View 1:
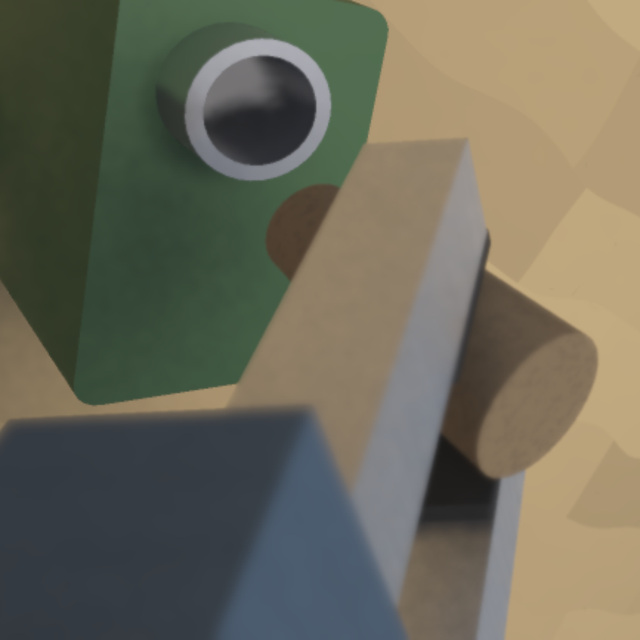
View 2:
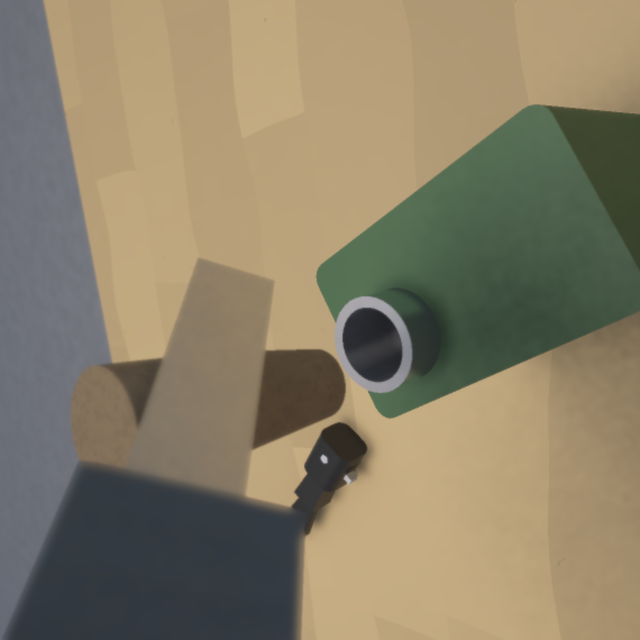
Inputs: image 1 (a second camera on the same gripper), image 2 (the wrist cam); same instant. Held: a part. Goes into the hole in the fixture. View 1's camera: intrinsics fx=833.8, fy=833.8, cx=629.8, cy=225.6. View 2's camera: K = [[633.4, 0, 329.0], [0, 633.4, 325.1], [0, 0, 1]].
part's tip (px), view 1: [311, 228]
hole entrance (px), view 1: [262, 111]
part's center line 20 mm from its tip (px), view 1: [412, 306]
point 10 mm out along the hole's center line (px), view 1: [295, 132]
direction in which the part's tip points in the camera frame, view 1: [-0.75, -0.44, 0.49]
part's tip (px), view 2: [319, 383]
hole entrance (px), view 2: [371, 345]
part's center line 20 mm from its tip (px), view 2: [229, 403]
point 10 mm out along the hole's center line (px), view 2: [340, 356]
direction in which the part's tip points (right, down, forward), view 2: [0.66, -0.08, 0.75]
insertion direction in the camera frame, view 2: [0.67, -0.21, 0.71]
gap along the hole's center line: 0.026 m
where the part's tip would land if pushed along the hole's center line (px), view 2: [405, 349]
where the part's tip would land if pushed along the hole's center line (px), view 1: [224, 162]

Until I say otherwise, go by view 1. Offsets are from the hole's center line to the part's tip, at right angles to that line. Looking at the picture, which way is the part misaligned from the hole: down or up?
Down

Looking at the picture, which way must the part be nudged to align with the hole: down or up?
Up

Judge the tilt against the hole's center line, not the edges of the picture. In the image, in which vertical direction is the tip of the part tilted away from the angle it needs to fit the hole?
Up

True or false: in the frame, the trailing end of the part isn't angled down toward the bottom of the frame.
False

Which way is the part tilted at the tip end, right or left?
Left

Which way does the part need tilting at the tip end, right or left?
Right

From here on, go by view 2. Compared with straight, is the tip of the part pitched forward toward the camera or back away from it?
The tip is pitched back away from the camera.

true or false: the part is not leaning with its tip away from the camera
false
